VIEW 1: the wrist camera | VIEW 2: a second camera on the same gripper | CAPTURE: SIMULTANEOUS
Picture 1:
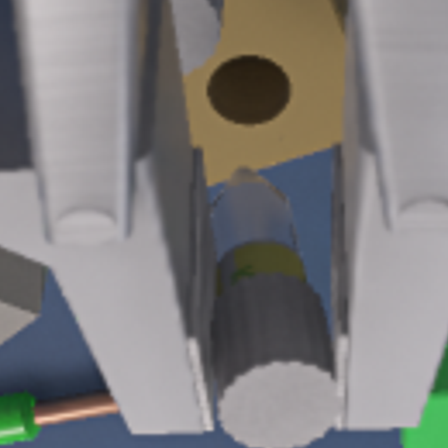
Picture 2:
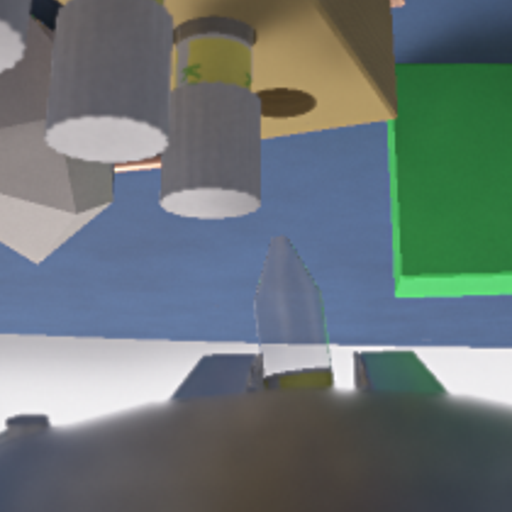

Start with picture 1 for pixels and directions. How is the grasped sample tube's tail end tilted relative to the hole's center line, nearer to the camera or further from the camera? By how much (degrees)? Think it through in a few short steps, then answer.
Leading end at [243, 174]
30 mm back along its center line: [267, 327]
If it were straight, that would be at [236, 330]
The difference has a component of 3.6 px nearer to the camera
At about 6.76 px/mm, that's 3.6 / 6.76 = 0.5 mm
Its tail end leans asin(0.5 / 30) = 1° that way, so its leading end points further from the camera
Answer: Nearer, 1°
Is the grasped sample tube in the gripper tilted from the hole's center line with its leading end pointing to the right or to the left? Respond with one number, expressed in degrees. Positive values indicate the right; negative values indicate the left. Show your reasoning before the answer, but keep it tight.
Leading end at [243, 174]
30 mm back along its center line: [267, 327]
If it were straight, that would be at [236, 330]
The difference has a component of 31.2 px to the right
At about 9.18 px/mm, that's 31.2 / 9.18 = 3.4 mm
Its tail end leans asin(3.4 / 30) = 7° that way, so its leading end points to the left
Answer: -7
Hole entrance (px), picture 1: [249, 90]
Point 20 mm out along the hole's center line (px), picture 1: [245, 168]
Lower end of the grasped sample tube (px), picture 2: [279, 238]
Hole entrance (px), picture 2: [280, 103]
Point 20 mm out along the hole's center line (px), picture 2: [281, 222]
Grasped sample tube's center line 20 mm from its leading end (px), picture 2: [297, 368]
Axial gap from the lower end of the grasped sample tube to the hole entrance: 22.7 mm
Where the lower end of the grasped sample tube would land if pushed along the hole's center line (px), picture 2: [278, 101]
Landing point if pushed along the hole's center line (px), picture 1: [247, 85]
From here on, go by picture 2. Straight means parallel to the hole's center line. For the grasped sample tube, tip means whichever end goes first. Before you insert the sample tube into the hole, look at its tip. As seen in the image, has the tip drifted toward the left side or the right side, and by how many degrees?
The left side, 7 degrees
